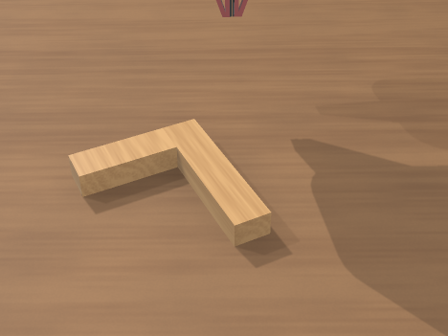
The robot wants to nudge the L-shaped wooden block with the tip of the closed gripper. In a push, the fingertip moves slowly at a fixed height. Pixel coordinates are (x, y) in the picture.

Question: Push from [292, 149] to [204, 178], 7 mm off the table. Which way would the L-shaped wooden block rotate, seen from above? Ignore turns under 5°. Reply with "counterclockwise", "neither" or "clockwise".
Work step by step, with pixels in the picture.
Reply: In the picture, it goes mostly left.
The center of mass is at [177, 170].
The push's line passes below the center of mass.
Pushing left, below the center of mass, turns it clockwise.
Answer: clockwise
